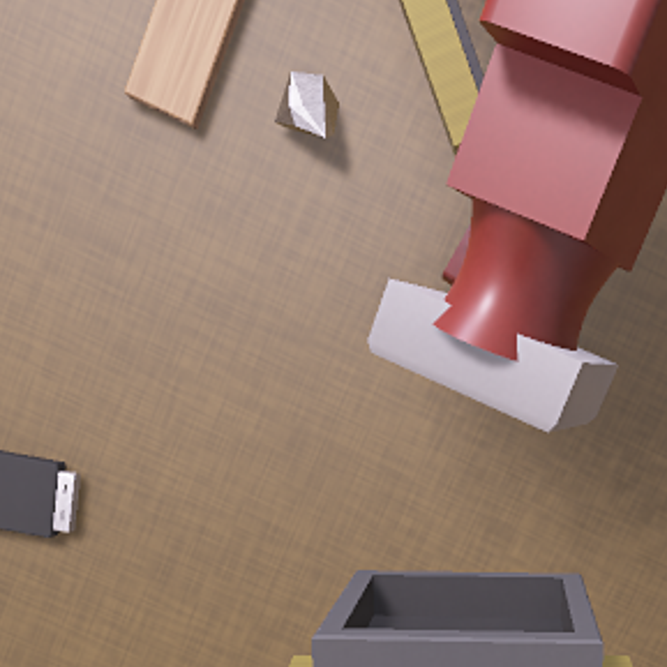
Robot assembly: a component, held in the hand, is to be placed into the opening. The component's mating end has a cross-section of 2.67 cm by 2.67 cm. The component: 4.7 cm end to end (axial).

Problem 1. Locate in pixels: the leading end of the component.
x=486, y=390
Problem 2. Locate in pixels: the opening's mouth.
x=463, y=600
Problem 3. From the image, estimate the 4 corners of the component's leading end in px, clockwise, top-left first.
x=370, y=352, x=437, y=356, x=587, y=423, x=547, y=432
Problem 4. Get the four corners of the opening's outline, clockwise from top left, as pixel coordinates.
x=373, y=574, x=562, y=577, x=575, y=632, x=341, y=628
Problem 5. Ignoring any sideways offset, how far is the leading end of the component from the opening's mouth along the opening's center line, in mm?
27.5 mm
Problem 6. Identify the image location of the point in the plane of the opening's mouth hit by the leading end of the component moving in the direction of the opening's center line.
x=484, y=584
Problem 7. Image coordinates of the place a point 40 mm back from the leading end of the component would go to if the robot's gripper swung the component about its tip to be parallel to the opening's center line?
x=490, y=70
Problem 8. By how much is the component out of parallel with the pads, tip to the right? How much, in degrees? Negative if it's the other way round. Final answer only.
-42
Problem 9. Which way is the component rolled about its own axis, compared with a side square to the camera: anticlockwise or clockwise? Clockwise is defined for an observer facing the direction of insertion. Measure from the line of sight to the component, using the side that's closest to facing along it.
Clockwise
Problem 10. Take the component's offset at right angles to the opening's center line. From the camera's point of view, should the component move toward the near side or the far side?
Toward the near side.
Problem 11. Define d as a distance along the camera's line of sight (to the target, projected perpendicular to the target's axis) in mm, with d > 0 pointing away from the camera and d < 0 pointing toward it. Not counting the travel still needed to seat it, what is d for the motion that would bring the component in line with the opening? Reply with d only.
-9.3
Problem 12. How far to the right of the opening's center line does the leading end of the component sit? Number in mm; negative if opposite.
3.0
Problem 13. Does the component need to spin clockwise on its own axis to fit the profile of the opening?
No
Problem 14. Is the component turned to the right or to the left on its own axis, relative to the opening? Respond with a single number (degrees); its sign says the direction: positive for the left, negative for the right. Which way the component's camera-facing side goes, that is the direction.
16
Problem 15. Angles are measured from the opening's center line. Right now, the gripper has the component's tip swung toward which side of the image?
Left
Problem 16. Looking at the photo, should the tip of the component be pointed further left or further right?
It should be pointed further right.
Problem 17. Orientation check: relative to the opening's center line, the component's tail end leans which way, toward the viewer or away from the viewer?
Toward
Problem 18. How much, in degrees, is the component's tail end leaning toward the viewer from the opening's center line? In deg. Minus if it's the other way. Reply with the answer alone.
5
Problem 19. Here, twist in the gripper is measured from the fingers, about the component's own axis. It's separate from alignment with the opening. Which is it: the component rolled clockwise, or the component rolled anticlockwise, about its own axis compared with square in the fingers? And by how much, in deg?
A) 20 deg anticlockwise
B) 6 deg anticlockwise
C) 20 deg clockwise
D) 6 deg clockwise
C
